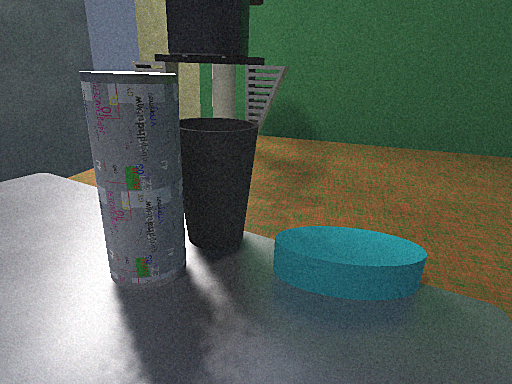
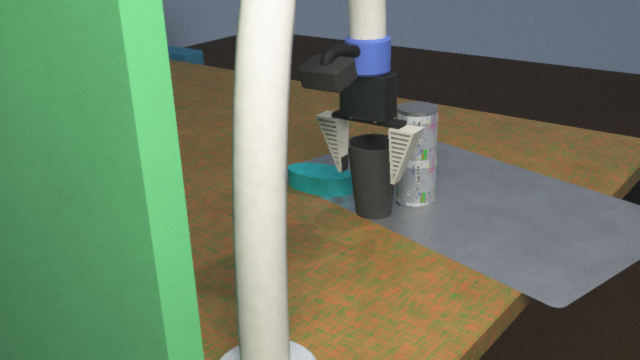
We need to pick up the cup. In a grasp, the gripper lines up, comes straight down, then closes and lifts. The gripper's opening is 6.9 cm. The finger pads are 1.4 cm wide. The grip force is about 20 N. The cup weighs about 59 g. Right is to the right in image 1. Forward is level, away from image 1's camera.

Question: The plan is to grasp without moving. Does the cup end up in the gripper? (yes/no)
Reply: no
